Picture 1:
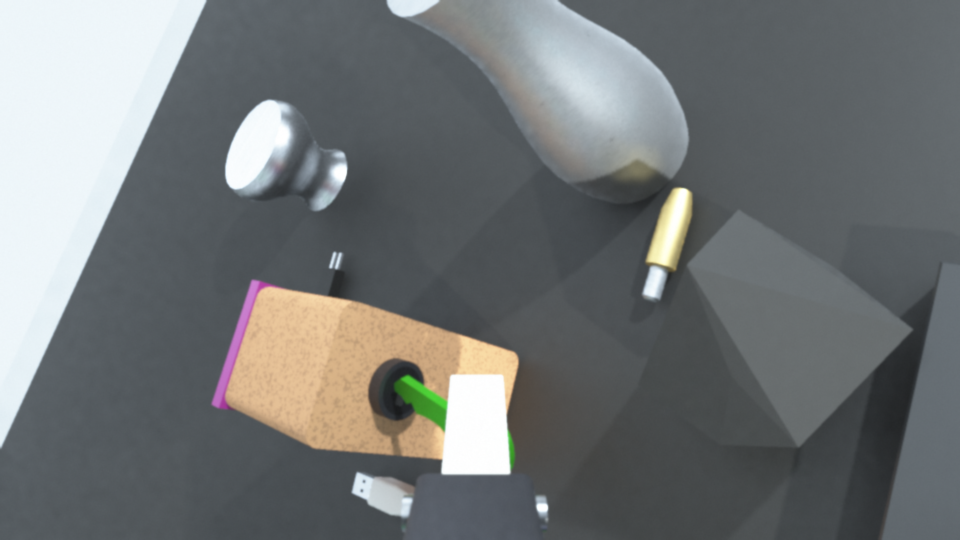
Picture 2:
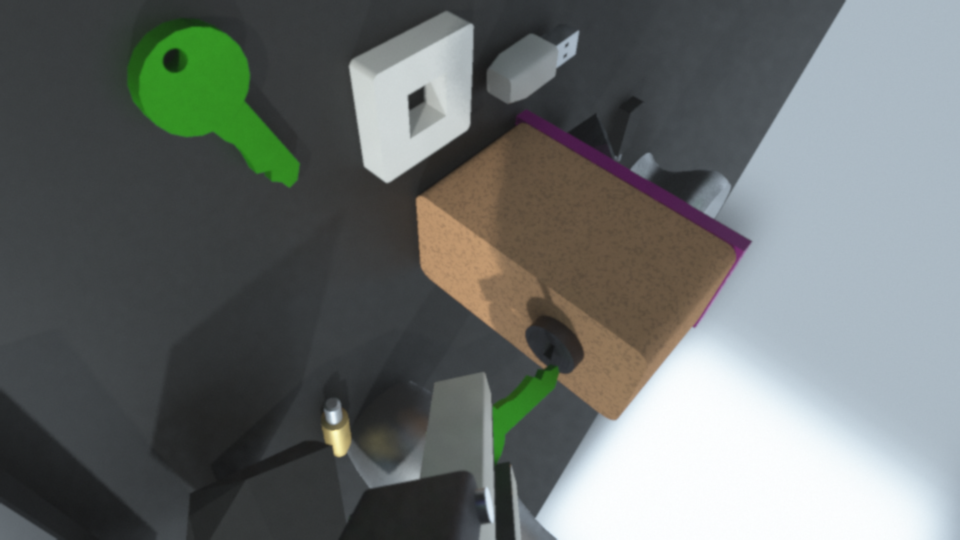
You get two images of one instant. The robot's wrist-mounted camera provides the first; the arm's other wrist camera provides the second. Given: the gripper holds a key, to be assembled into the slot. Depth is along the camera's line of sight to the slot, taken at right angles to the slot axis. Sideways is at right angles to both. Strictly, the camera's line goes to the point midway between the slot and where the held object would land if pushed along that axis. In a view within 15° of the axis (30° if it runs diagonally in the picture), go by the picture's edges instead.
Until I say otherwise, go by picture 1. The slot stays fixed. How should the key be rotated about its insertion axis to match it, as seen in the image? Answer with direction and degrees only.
clockwise 33 degrees

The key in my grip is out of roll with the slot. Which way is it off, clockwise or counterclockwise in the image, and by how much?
Counterclockwise, by 33°.

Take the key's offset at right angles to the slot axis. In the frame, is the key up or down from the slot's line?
It's up from the line in the frame.

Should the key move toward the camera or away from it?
away

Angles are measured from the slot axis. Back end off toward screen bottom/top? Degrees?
Toward screen bottom, 12°

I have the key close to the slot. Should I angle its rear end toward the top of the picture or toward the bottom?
Top
